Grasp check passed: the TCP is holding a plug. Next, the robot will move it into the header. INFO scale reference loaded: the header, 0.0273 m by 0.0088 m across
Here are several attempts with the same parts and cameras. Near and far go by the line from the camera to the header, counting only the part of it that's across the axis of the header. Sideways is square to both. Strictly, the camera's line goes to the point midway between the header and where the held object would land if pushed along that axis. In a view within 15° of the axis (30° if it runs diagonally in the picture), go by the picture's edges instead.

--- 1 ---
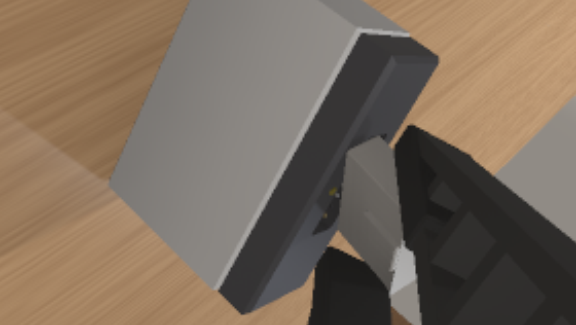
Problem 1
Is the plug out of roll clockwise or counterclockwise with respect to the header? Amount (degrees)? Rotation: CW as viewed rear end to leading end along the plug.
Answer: counterclockwise, 31.6 degrees

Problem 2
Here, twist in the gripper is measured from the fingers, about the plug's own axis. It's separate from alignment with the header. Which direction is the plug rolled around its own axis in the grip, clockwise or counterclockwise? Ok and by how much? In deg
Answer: counterclockwise, 31.6 degrees

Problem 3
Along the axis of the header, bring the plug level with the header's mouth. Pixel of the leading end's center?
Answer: [349, 179]

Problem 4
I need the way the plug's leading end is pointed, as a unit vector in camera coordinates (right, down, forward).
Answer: [-0.60, -0.61, 0.52]

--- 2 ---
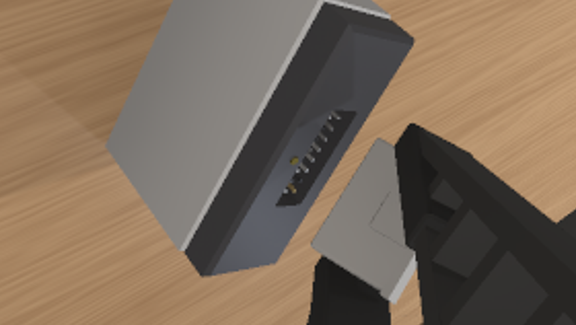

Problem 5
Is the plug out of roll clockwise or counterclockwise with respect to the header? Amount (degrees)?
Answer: clockwise, 29.9 degrees

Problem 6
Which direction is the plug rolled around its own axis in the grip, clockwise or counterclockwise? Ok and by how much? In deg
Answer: clockwise, 31.2 degrees

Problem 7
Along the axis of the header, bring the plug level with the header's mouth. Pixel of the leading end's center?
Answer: [315, 160]

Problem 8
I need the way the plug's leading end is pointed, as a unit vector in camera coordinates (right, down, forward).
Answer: [-0.83, -0.44, 0.35]

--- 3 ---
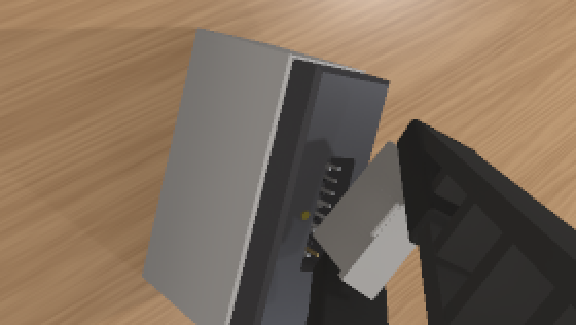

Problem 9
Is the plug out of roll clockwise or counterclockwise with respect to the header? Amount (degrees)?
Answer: clockwise, 25.3 degrees

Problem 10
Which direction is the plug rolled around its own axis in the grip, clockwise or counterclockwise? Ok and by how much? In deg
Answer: clockwise, 17.5 degrees

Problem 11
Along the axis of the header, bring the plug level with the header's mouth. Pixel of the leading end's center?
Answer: [341, 186]

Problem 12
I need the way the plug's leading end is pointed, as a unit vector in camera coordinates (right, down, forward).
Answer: [-0.40, -0.28, 0.87]

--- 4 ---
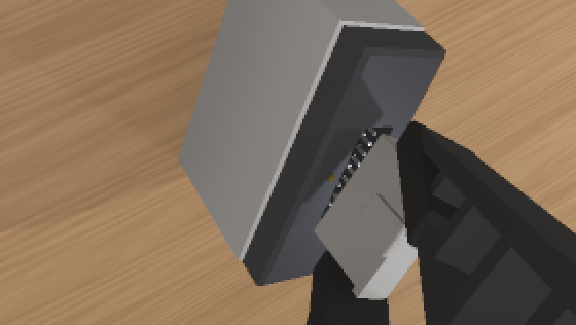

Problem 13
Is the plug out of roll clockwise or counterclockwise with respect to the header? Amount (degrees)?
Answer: clockwise, 17.4 degrees

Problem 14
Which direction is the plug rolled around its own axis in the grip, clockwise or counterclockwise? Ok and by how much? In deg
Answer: clockwise, 7.2 degrees

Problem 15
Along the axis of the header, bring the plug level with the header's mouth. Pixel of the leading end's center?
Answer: [347, 171]

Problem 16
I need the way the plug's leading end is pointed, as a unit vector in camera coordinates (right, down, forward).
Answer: [-0.53, -0.55, 0.65]

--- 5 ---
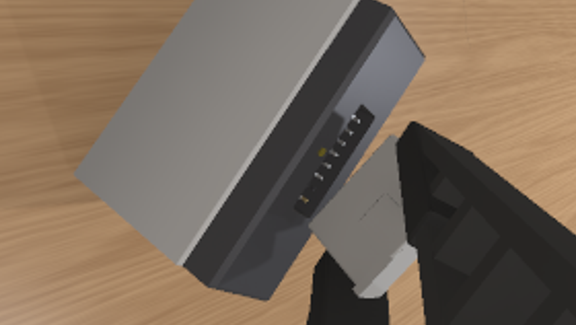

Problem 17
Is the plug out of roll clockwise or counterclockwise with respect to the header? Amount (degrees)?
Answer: counterclockwise, 4.3 degrees

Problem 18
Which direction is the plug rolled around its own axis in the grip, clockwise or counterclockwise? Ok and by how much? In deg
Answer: clockwise, 18.3 degrees

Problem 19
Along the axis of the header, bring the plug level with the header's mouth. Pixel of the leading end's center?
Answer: [335, 170]

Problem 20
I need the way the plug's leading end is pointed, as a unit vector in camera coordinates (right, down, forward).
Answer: [-0.60, -0.61, 0.52]

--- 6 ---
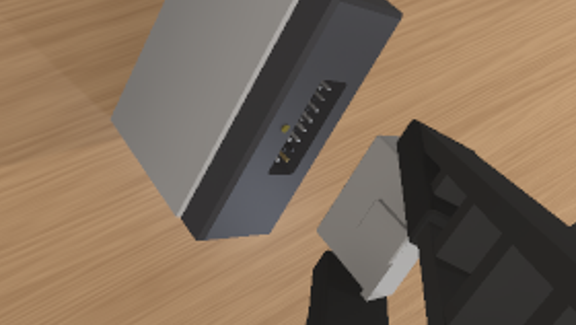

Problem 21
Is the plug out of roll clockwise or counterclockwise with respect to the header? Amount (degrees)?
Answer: 0.0 degrees

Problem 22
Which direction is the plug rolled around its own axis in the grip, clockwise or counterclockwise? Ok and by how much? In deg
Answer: 0.0 degrees

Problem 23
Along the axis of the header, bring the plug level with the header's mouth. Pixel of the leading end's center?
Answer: [306, 129]

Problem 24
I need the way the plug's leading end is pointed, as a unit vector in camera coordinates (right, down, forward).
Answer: [-0.60, -0.61, 0.52]

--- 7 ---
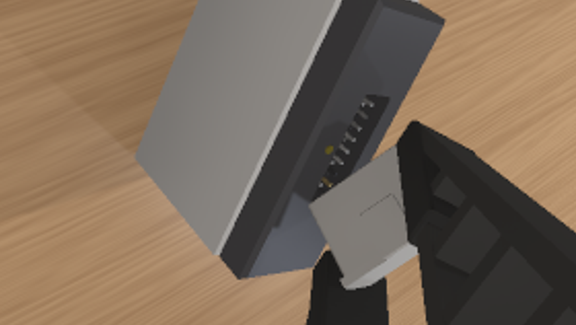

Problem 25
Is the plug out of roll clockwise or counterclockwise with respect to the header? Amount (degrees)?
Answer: clockwise, 20.4 degrees

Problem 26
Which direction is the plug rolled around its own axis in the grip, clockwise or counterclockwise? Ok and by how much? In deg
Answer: clockwise, 20.5 degrees

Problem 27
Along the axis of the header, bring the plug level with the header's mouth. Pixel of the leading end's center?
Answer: [350, 161]

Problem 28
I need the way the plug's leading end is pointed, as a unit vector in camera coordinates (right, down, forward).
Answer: [-0.45, -0.77, 0.44]

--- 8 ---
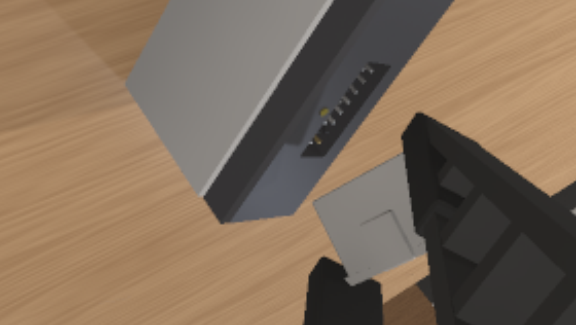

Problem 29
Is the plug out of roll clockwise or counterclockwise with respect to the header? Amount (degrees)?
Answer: 0.0 degrees

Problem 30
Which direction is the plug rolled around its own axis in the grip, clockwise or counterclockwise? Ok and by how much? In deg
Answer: counterclockwise, 3.7 degrees

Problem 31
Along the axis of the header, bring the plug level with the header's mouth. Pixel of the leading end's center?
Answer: [330, 129]

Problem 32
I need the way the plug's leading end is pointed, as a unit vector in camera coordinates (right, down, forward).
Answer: [-0.46, -0.88, 0.10]
